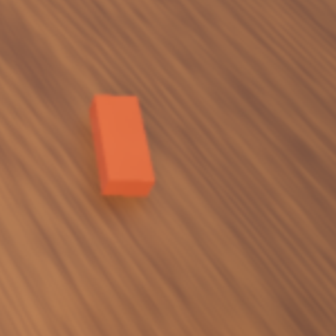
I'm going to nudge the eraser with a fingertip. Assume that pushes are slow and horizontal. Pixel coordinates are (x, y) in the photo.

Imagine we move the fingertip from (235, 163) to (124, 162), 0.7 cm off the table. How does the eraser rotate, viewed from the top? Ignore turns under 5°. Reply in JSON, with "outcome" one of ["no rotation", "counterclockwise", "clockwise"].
{"outcome": "clockwise"}
